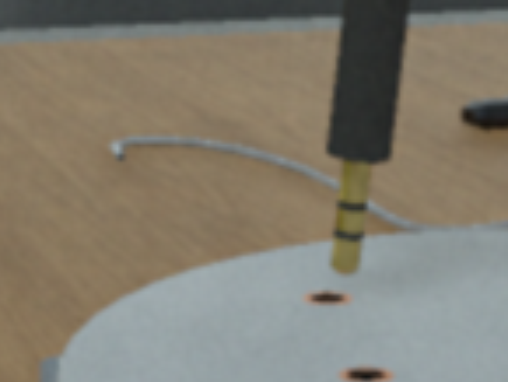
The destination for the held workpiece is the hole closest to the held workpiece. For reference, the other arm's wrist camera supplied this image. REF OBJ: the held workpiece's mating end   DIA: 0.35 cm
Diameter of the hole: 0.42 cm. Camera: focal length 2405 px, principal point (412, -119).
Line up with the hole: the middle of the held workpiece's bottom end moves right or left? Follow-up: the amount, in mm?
left, 1.8 mm
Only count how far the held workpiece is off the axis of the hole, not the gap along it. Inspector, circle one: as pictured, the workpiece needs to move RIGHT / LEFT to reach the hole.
Left
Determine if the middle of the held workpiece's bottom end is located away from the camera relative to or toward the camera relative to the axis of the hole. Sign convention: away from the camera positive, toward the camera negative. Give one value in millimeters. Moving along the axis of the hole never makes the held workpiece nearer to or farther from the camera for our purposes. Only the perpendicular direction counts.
2.4
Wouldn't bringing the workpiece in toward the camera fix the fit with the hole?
Yes
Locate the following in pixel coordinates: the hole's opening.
(327, 298)
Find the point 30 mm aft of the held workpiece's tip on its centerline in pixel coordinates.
(374, 20)
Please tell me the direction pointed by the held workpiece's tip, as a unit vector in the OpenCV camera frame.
[-0.12, 0.98, 0.12]
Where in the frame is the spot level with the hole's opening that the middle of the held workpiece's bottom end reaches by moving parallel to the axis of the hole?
(343, 293)
